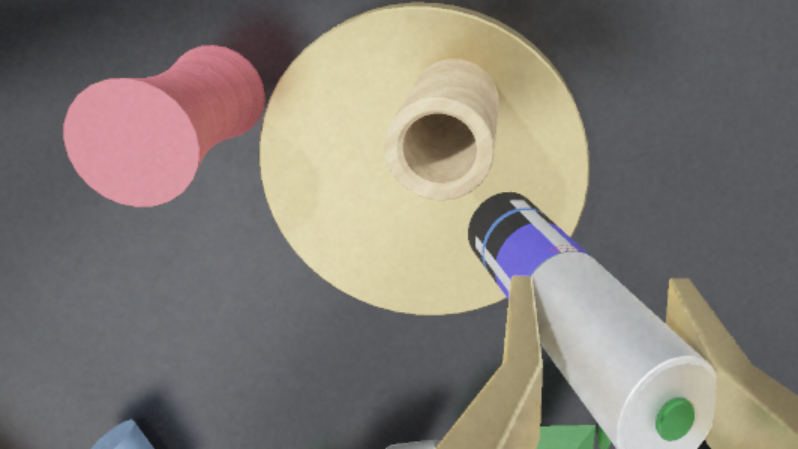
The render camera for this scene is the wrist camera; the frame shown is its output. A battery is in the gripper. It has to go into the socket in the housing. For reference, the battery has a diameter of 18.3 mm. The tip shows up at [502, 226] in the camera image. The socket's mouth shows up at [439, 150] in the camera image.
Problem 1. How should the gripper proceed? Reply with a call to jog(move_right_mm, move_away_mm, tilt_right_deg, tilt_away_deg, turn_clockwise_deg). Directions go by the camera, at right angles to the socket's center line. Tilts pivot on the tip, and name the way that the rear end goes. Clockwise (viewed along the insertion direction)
jog(-18.9, -12.1, -23, 8, 0)
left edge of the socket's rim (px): [402, 144]
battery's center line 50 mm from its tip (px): [615, 352]
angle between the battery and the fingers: 21°
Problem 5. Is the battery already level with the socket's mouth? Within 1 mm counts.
no
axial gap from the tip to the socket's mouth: 11.0 mm
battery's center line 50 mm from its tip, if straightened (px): [494, 382]
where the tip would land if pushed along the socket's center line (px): [503, 205]
